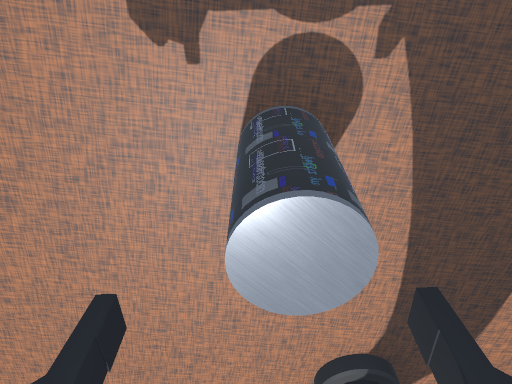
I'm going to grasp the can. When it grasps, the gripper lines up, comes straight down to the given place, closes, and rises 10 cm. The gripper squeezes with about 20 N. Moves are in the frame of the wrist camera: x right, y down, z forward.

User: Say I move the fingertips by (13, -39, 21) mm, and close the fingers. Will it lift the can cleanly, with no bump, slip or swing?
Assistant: No.
